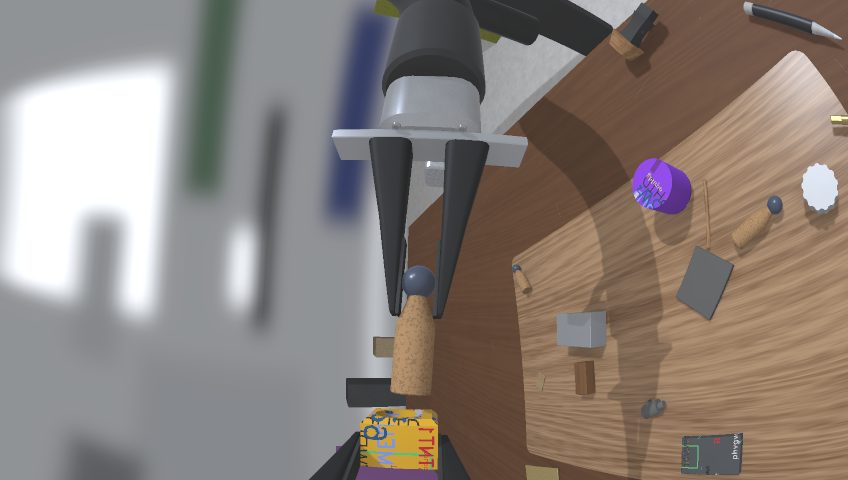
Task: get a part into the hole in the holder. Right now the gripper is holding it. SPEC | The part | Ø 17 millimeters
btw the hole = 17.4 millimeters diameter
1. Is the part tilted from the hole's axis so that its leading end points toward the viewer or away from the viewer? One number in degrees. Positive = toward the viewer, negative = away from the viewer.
2
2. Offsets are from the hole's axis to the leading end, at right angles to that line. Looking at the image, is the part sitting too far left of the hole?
No
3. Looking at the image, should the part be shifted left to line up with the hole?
Yes
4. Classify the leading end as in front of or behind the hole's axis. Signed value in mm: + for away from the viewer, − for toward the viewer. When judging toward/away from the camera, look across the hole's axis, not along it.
-2.0
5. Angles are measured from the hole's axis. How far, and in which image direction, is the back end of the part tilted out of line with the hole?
4° to the right
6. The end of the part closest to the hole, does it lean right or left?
It leans left.
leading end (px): (410, 393)
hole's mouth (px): (396, 413)
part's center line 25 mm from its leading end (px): (414, 335)
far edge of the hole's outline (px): (396, 409)
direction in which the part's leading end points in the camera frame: [-0.07, 0.93, -0.37]
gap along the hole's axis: 9.4 mm
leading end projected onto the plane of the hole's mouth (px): (410, 414)
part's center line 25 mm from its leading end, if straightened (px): (411, 335)
